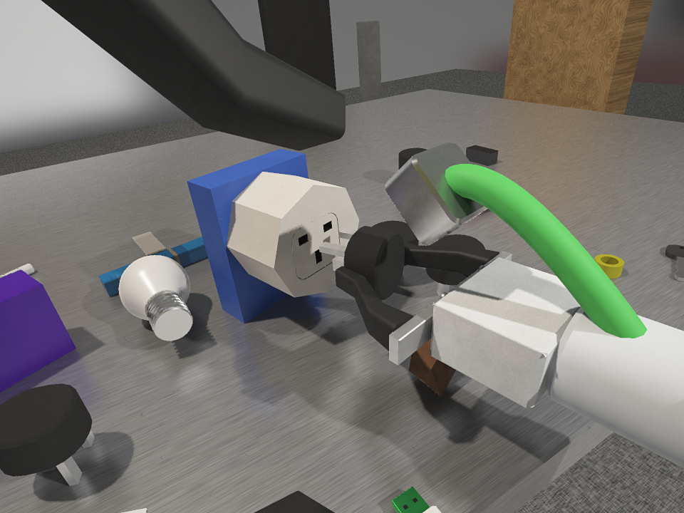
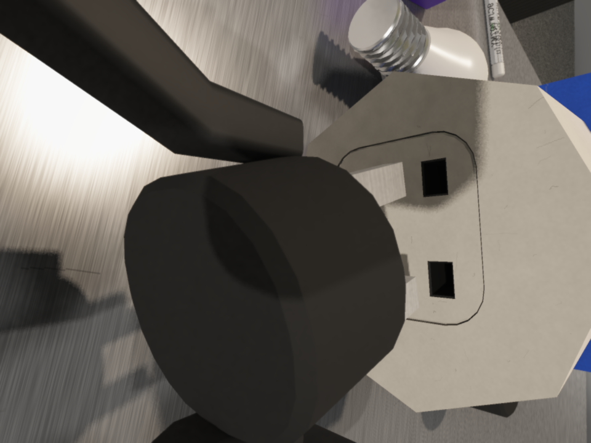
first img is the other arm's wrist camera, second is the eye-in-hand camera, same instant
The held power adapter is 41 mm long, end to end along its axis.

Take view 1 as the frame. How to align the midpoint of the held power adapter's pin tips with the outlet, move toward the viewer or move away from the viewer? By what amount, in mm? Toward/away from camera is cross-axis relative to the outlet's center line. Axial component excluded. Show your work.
View 1: leading end at (332,253), outlet at (317,246)
View 2: leading end at (360,235), outlet at (398,229)
Let g be the gap along the axis, d the offset away from view 1's camera, and s the offset downward in view 1
s ≈ 0.7 mm
In view 1 it looks 10.6 mm out along the axis: 0.75 g + 0.66 d = 10.6
In view 2 it looks 0.0 mm across the axis (down is positive): 0.72 d - 0.7 s = 0.0
Solving: g = 13.5 mm, d = 0.7 mm
Answer: Toward, 0.7 mm
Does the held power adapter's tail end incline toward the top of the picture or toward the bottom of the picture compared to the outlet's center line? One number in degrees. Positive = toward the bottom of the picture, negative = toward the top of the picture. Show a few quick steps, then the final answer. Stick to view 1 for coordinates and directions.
Leading end at (332,253)
30 mm back along its center line: (375,262)
If it were straight, that would be at (370,267)
The difference has a component of 6.4 px toward the top of the picture
At about 1.7 px/mm, that's 6.4 / 1.7 = 3.8 mm
Its tail end leans asin(3.8 / 30) = 7° that way, so its leading end points toward the bottom of the picture
Answer: -7
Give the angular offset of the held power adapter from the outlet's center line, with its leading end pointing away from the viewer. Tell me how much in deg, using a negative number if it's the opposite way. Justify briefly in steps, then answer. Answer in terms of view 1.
Leading end at (332,253)
30 mm back along its center line: (375,262)
If it were straight, that would be at (370,267)
The difference has a component of 3.6 px away from the viewer
At about 0.93 px/mm, that's 3.6 / 0.93 = 3.9 mm
Its tail end leans asin(3.9 / 30) = 7° that way, so its leading end points toward the viewer
Answer: -7
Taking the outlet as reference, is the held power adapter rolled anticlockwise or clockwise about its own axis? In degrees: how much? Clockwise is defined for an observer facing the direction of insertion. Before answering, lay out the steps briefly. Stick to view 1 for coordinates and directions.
Across its leading end, its midline runs from (331,236) to (334,269)
Matched to the outlet, that would run from (330,236) to (334,268)
So it's rolled about 2° clockwise
Answer: Clockwise, 2°
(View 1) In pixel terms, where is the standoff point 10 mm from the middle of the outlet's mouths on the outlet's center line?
(328,250)
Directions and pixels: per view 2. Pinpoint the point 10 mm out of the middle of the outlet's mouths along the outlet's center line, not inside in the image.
(374,233)
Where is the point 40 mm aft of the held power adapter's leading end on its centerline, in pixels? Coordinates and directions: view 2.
(198,311)
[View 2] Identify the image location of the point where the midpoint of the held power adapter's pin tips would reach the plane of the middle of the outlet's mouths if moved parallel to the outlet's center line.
(394,230)
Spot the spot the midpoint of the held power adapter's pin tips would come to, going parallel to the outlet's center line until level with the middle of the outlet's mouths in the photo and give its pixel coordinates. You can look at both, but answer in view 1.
(317,247)
